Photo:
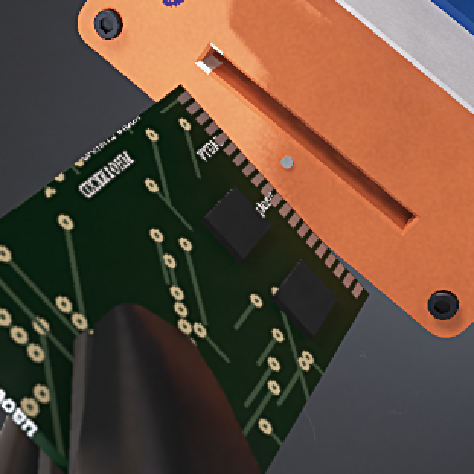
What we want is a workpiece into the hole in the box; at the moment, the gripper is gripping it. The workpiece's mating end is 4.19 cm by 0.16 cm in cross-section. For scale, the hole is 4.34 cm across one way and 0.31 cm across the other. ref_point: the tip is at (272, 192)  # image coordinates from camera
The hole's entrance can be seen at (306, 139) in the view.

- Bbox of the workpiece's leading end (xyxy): [175, 84, 369, 298]
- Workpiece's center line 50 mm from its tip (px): (128, 356)
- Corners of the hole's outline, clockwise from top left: (210, 47), (415, 217), (402, 231), (199, 62)
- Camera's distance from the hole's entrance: 18.0 cm
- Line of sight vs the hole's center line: 21.4 degrees
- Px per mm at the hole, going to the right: 6.0
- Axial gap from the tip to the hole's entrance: 20.8 mm
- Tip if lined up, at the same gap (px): (268, 176)
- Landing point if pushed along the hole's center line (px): (310, 154)
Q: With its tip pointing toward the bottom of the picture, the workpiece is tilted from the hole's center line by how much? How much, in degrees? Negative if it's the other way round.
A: -4.2
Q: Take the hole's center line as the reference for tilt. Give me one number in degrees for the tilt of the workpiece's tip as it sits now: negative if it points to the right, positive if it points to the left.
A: -1.6°
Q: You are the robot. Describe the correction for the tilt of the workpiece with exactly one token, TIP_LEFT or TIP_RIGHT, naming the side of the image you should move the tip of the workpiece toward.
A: TIP_LEFT
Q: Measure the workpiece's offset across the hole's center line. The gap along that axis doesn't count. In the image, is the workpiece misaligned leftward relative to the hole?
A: No
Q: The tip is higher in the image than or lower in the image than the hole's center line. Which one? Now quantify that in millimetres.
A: Lower, 2.4 mm
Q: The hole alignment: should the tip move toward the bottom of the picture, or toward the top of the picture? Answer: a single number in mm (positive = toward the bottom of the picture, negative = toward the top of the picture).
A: -2.4
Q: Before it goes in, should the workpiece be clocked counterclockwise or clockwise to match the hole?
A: counterclockwise
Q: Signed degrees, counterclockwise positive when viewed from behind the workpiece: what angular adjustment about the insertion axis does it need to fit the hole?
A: +9.4
